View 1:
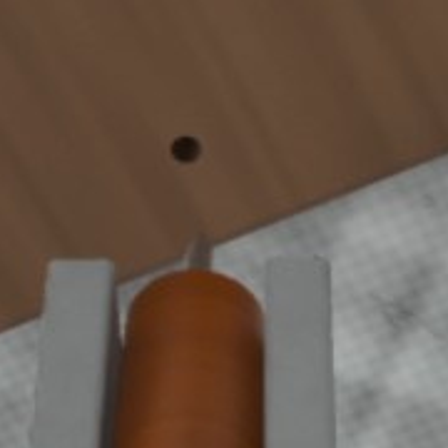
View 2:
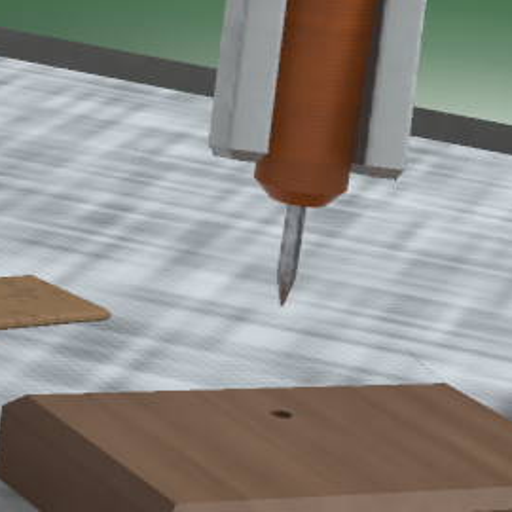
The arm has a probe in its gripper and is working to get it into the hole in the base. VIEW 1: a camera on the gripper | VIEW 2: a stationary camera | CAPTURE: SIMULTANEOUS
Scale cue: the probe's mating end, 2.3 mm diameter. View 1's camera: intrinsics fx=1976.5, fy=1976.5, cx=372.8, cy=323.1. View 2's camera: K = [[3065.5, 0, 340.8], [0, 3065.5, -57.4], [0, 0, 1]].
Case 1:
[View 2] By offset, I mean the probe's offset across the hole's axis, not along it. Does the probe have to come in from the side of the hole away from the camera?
Yes
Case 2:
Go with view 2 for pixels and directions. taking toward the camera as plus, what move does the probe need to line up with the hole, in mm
+0.6 mm
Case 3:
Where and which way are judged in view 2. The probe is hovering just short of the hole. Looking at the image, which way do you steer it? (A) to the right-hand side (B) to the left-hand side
A
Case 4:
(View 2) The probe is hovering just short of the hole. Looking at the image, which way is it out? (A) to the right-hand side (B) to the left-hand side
B
